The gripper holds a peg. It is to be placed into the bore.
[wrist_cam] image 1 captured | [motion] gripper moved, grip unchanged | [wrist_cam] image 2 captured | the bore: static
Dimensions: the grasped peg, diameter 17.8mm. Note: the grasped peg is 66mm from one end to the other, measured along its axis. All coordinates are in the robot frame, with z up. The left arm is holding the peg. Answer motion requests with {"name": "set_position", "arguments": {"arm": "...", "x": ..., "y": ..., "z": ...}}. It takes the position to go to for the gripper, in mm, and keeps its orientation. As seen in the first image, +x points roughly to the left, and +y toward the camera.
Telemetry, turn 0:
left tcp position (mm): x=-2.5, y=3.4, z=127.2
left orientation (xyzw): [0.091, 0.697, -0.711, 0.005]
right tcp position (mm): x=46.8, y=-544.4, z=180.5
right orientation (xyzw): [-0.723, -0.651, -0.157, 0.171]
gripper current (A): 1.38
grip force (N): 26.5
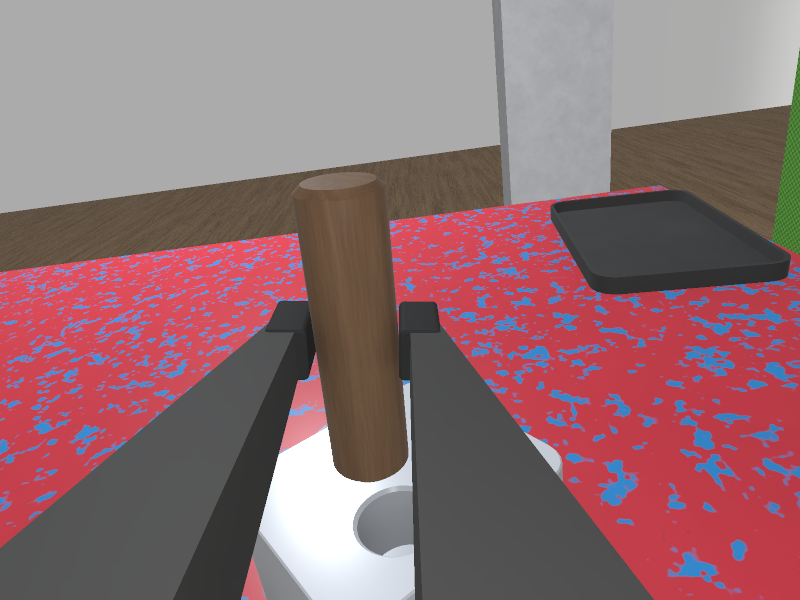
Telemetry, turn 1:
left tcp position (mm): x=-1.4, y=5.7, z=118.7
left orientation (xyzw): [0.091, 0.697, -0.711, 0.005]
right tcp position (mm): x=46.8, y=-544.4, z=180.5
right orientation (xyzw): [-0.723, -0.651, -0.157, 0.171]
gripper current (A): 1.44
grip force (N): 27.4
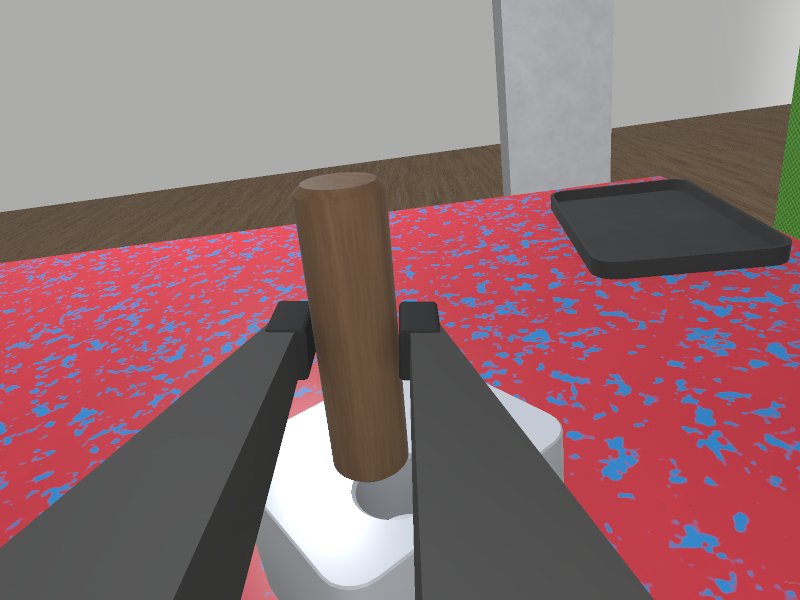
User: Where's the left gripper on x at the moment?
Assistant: -1.4 mm
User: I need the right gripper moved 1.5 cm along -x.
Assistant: {"name": "set_position", "arguments": {"arm": "right", "x": 31.8, "y": -544.4, "z": 180.5}}
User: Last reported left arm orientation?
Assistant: [0.091, 0.697, -0.711, 0.005]
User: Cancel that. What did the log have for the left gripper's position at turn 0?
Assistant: x=-2.5, y=3.4, z=127.2
